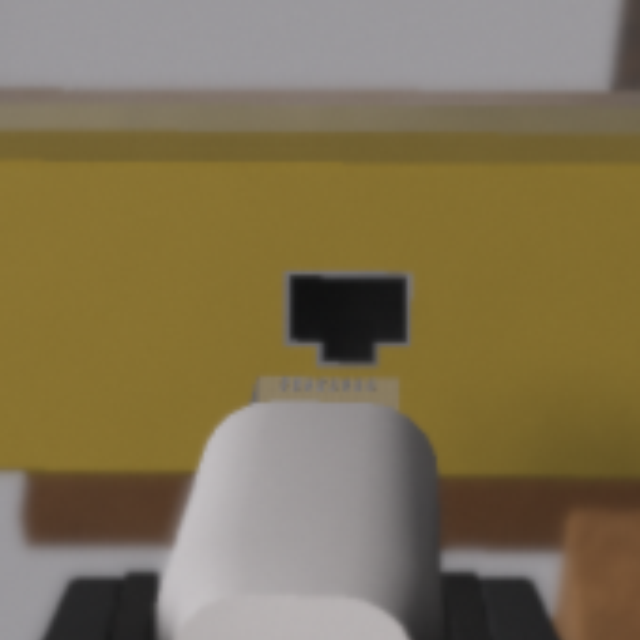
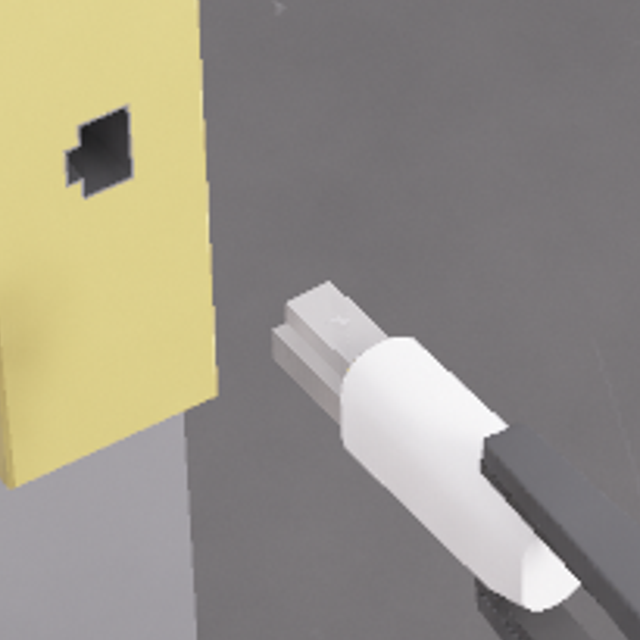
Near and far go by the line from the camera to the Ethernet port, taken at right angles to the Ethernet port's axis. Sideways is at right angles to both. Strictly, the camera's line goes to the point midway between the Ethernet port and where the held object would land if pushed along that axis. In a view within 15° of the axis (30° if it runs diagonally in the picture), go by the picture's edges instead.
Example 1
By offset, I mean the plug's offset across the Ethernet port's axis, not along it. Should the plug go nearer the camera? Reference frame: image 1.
No
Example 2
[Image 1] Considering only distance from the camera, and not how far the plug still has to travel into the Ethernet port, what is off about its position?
It is too close to the camera
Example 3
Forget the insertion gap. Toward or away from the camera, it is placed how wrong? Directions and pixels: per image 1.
Too much toward the camera
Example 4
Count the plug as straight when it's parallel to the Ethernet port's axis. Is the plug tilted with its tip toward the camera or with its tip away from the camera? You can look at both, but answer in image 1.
It's tilted 2° with its tip away from the camera.
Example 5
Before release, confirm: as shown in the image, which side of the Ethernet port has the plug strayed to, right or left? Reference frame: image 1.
Left
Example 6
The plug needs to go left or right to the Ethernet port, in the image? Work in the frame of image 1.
Right
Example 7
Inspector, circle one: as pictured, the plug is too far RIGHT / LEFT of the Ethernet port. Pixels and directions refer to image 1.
Left
